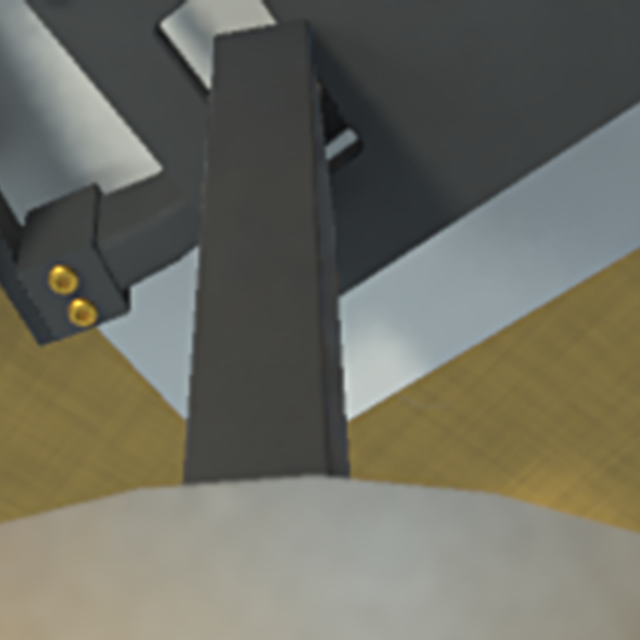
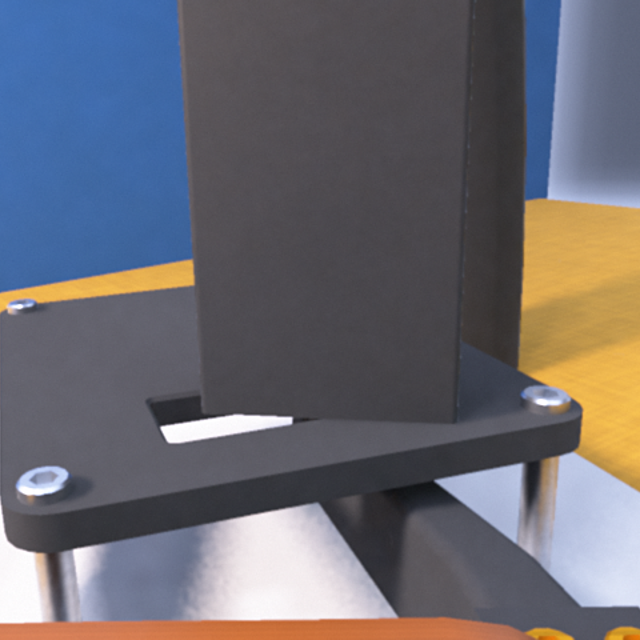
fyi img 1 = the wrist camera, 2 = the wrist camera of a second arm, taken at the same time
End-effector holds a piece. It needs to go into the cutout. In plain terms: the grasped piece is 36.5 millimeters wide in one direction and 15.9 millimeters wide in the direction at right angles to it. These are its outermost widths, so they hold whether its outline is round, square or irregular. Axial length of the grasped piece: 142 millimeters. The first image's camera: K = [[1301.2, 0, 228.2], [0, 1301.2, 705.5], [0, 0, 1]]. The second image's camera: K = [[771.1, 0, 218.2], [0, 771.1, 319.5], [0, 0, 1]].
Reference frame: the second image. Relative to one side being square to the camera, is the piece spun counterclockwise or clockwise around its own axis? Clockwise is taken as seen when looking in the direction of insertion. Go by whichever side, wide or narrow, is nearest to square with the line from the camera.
Clockwise

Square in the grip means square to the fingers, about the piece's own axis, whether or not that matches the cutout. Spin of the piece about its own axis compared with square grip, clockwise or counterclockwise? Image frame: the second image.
Counterclockwise

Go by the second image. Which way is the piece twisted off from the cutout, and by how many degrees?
Clockwise, 28°

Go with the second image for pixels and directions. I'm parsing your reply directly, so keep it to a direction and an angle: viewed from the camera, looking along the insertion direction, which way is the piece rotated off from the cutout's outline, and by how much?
clockwise 28°

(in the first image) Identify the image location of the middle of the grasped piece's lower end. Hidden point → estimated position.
(276,135)

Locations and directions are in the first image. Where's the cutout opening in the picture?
(261,91)

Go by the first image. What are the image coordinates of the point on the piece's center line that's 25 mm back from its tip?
(277,206)

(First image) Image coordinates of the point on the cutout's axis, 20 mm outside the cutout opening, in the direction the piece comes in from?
(261,146)

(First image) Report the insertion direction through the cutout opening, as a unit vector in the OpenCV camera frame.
[0.02, -0.75, 0.66]

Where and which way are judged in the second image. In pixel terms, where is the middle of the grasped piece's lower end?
(329,397)

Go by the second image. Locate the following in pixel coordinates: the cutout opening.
(277,400)

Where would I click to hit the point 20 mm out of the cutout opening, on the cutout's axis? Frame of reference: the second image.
(273,272)

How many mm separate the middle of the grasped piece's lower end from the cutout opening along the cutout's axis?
0.1 mm

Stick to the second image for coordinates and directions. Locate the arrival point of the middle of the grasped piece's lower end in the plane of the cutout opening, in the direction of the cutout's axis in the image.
(329,398)

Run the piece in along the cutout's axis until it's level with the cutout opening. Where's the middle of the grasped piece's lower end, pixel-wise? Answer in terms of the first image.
(276,134)

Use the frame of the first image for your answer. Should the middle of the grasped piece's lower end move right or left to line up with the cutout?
Left

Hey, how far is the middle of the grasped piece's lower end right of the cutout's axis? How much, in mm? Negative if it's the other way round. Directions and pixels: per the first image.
2.6
